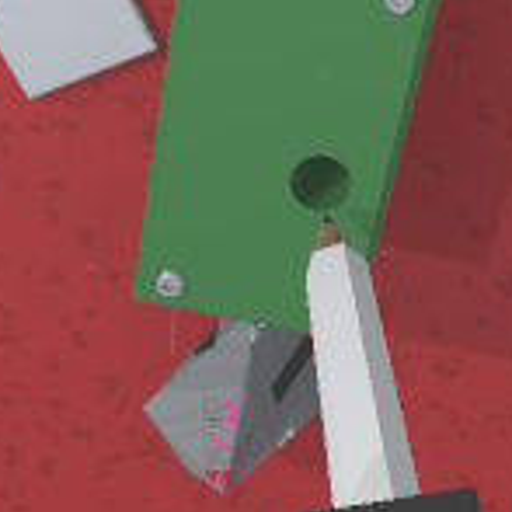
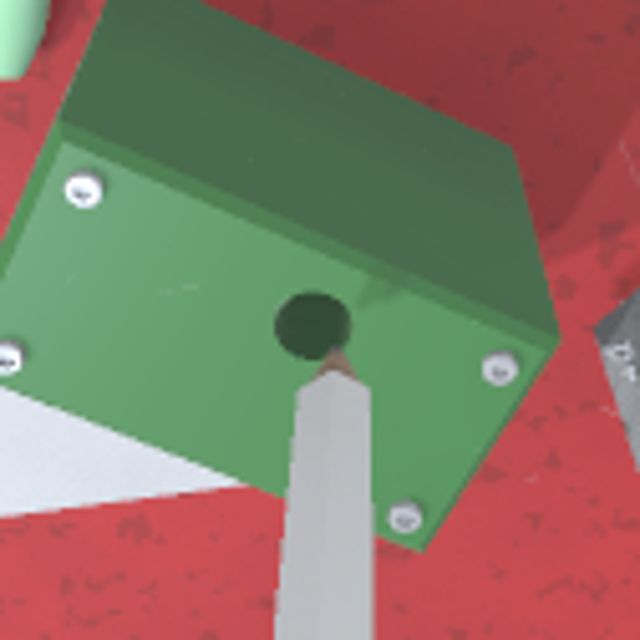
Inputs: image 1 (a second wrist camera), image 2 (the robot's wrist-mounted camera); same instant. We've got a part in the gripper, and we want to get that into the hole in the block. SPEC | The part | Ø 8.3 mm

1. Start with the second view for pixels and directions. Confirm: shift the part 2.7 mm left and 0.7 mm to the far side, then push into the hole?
Not yet. Tilt the part's back end 9 deg to the far side, pivoting on its leading end. Then make that move, and guide it straight in.
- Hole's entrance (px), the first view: x=320, y=183
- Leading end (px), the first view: x=327, y=218
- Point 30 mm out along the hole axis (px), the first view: x=302, y=294
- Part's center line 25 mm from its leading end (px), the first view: x=342, y=305
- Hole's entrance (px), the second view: x=313, y=326
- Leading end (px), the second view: x=337, y=348
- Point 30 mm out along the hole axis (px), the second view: x=309, y=482
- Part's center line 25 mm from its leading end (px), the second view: x=333, y=447
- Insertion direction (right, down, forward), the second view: [-0.01, -0.46, 0.89]
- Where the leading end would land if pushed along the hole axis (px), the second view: x=337, y=322
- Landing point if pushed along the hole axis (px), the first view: x=330, y=199

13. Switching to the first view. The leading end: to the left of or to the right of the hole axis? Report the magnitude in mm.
Right, 1.6 mm
